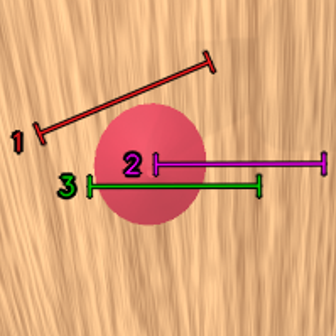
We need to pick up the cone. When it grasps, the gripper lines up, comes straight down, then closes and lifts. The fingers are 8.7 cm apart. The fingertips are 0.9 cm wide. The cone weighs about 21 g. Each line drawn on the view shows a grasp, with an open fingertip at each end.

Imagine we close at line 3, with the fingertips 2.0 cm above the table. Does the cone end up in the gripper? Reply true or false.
false
